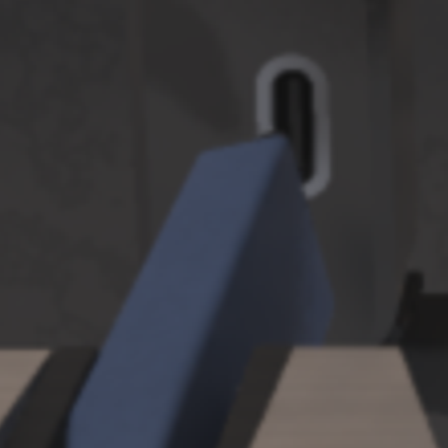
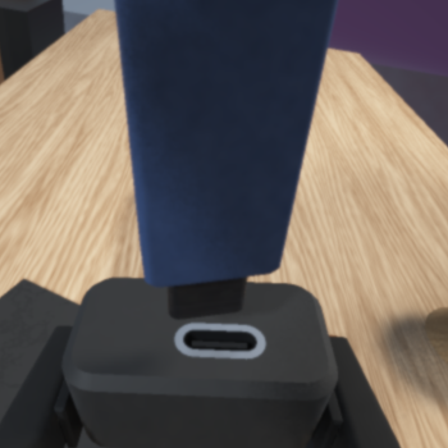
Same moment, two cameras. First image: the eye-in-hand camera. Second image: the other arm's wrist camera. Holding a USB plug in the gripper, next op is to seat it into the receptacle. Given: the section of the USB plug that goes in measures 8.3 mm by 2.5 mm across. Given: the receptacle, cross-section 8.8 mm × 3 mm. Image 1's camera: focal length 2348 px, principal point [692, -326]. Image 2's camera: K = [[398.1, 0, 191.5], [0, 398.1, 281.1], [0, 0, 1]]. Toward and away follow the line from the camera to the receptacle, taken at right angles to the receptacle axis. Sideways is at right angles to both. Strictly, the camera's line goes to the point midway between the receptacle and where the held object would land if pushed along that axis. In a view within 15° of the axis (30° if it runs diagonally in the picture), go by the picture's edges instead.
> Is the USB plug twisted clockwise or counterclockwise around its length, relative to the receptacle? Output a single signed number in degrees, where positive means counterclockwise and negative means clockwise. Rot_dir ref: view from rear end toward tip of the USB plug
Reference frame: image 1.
12.7
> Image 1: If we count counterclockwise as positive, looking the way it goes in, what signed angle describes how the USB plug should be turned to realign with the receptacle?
-12.7°
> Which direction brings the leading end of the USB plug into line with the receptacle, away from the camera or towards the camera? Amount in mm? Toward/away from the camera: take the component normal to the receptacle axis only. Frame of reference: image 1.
1.6 mm towards
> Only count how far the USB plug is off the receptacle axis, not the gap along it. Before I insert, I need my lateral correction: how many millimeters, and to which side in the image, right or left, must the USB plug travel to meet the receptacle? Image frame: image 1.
1.0 mm, left
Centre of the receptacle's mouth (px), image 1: [293, 127]
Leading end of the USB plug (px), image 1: [285, 186]
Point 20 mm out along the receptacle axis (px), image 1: [242, 252]
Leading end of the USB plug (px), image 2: [206, 309]
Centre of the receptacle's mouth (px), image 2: [219, 340]
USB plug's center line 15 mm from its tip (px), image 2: [212, 187]
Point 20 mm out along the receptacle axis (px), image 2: [233, 193]
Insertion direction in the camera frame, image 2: [-0.01, 0.72, 0.69]
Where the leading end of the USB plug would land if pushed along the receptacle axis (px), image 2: [204, 341]
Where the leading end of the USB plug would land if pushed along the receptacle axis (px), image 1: [298, 152]
